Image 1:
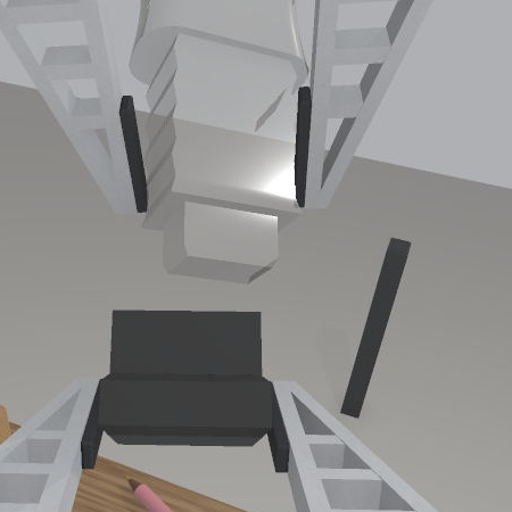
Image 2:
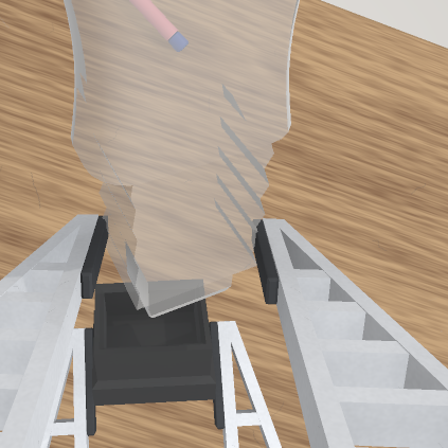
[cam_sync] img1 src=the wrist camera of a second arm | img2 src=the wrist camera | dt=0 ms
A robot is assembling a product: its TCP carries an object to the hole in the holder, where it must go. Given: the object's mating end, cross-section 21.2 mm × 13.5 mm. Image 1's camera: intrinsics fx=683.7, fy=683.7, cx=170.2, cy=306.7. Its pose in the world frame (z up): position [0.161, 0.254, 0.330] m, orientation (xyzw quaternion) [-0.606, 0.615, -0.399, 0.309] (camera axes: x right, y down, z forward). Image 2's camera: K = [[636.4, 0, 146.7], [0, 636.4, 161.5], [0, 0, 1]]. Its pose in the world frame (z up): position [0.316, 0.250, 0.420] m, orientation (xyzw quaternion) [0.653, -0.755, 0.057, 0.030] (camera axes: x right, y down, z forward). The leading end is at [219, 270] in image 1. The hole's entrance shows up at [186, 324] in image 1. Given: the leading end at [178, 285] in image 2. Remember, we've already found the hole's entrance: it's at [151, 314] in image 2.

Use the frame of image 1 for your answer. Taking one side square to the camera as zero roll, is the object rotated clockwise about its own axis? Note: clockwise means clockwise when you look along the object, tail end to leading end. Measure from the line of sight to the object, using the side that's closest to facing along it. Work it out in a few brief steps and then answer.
Across its leading end, its midline runs from [177, 265] to [259, 276]
Square to the camera, that would run from [175, 270] to [264, 270]
So it's rolled about 23° counterclockwise
So: no
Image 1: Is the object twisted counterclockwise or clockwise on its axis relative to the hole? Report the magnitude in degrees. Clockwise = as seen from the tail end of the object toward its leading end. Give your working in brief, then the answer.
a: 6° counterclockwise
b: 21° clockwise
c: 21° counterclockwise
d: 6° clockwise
Across its leading end, its midline runs from [177, 265] to [259, 276]
Matched to the hole, that would run from [174, 270] to [264, 271]
So it's rolled about 21° counterclockwise
So: c
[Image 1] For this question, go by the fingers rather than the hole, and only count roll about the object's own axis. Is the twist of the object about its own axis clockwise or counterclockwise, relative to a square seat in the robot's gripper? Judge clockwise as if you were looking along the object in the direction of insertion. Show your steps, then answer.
Across its leading end, its midline runs from [177, 265] to [259, 276]
Square in the fingers, that would run from [175, 271] to [264, 269]
So it's rolled about 26° counterclockwise
So: counterclockwise
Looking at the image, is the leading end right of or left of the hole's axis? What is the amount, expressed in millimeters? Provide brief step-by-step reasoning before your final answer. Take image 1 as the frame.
Leading end at [219, 270], hole at [186, 324]
Gap along the axis ≈ 11.9 mm
Pushed straight in, it lands at [219, 324]
Its miss has a component of 33.2 px right
Scale that way ≈ 4.8 px/mm
Offset = 33.2 / 4.8 = 6.9 mm
So: 6.9 mm right
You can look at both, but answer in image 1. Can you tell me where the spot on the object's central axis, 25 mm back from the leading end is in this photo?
[219, 164]
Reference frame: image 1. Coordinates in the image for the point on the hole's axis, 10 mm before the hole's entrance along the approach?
[186, 279]
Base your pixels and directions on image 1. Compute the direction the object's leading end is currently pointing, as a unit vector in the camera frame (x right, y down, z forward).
[-0.02, 0.96, -0.28]
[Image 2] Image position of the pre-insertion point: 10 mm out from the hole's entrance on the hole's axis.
[150, 290]
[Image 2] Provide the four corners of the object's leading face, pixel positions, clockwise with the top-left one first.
[133, 279], [202, 254], [225, 290], [152, 318]
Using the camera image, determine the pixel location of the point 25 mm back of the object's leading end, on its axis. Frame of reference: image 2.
[180, 214]
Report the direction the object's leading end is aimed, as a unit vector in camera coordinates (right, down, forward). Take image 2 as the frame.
[0.02, 0.74, 0.67]
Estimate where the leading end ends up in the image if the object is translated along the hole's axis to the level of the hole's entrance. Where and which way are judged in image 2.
[178, 313]
